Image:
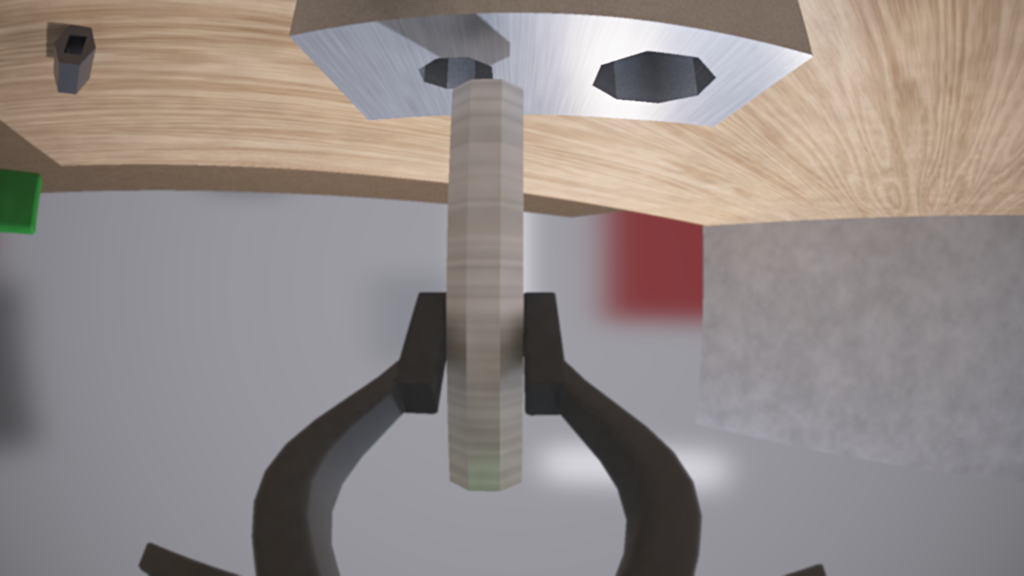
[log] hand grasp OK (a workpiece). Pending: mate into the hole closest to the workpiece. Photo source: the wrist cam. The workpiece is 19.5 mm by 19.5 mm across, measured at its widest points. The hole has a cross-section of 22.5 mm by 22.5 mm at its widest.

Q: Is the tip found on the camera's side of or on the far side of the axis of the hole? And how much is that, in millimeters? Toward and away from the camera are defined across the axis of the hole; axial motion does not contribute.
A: 9.8 mm to the camera's side
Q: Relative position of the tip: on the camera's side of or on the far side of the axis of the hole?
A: Camera's side
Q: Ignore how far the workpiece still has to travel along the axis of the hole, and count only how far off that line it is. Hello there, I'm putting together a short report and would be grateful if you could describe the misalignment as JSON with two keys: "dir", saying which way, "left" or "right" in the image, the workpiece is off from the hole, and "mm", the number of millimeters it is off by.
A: {"dir": "right", "mm": 9.6}
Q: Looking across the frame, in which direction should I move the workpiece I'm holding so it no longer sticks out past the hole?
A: To the left.
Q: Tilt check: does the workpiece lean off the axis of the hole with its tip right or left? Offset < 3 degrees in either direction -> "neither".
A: neither
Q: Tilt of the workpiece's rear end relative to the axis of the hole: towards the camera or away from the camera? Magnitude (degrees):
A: 3 degrees towards
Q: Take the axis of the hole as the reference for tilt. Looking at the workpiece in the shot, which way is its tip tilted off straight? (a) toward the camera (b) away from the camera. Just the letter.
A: b
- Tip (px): (488, 95)
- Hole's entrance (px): (456, 74)
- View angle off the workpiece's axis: 63 degrees
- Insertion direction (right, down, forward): [0.00, -1.00, -0.03]
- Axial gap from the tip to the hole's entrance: 11.6 mm
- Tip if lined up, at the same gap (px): (455, 107)
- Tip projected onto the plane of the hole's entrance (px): (489, 60)
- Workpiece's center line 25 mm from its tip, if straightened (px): (487, 179)
